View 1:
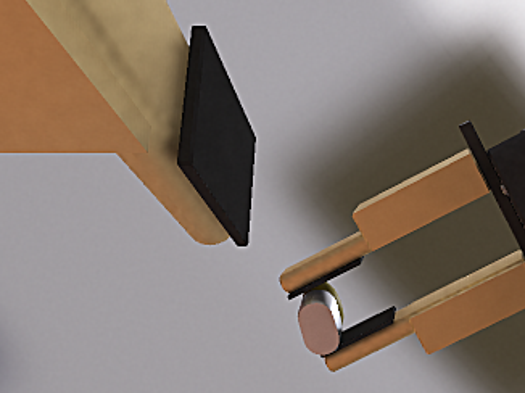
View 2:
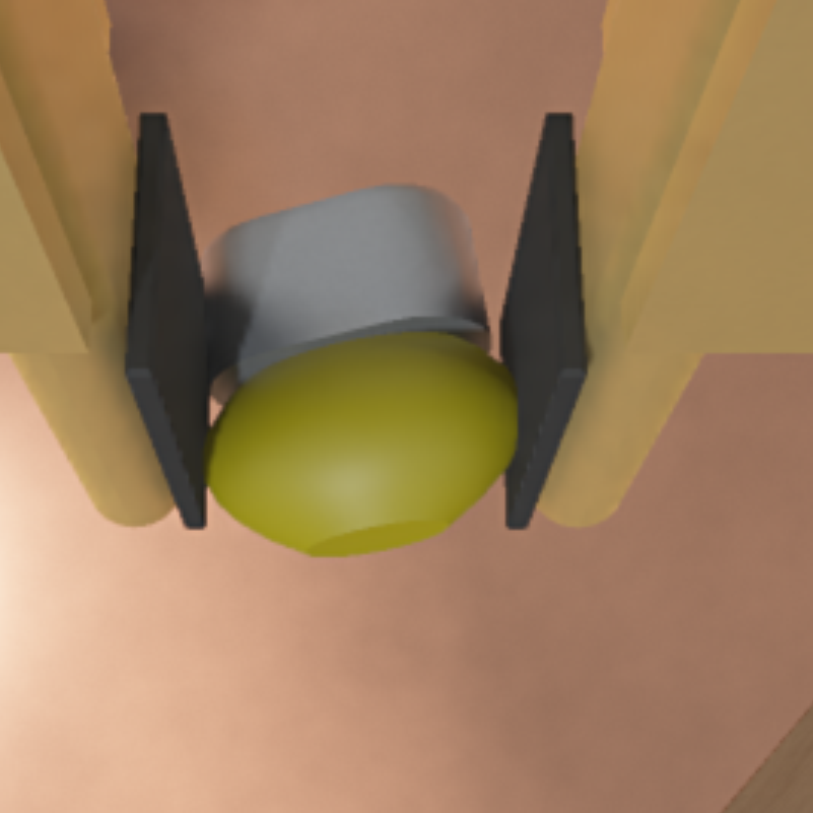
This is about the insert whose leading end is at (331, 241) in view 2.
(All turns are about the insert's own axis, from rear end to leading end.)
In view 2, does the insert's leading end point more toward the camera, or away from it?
away

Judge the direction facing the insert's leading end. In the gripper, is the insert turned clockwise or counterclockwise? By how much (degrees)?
clockwise, 16 degrees
